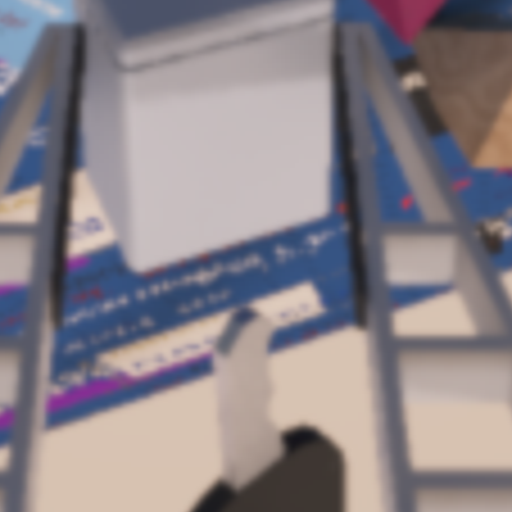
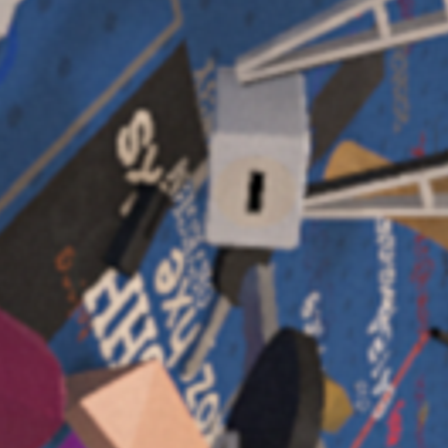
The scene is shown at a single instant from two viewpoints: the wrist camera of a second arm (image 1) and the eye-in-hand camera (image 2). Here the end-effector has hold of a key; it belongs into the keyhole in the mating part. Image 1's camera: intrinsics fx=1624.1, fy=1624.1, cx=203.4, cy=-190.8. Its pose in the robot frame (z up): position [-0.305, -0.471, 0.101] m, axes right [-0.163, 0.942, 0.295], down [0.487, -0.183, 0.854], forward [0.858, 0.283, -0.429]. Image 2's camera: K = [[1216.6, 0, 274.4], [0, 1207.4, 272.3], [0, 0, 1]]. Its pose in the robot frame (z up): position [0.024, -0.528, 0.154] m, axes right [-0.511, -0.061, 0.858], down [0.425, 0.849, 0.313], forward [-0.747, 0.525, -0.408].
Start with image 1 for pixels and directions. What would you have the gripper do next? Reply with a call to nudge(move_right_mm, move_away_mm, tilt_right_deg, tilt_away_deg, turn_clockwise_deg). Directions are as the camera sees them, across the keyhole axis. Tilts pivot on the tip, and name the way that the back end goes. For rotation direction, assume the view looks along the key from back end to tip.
nudge(-4.1, -1.7, -2, 2, -19)
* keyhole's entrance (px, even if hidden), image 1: [205, 193]
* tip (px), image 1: [244, 315]
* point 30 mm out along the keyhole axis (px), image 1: [210, 386]
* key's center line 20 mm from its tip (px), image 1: [253, 437]
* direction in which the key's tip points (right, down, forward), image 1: [-0.06, -0.88, -0.48]
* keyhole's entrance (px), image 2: [255, 192]
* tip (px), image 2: [253, 276]
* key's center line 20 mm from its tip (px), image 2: [259, 352]
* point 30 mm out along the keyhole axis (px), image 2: [256, 285]
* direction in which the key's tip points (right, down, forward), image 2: [-0.06, -0.55, 0.83]
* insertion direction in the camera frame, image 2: [-0.02, -0.53, 0.85]
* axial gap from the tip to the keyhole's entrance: 20.3 mm
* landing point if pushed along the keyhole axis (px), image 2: [253, 214]
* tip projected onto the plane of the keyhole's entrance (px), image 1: [243, 182]
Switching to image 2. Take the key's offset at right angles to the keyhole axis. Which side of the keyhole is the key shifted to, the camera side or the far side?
The far side, 4.4 mm.
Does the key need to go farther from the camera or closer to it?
Closer to the camera, by 4.4 mm.
